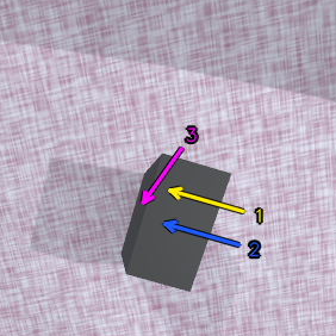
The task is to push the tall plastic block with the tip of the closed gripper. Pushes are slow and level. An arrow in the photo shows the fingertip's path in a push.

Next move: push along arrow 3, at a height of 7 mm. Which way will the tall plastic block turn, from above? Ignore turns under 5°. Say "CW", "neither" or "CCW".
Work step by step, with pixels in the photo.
The push goes from (181, 148) to (143, 202).
In the photo, it goes mostly down.
The center of mass is at (163, 222). Projected to the push's height, it's at (155, 221).
The push's line passes left of the center of mass.
Pushing down, left of the center of mass, turns it counterclockwise.
Answer: CCW
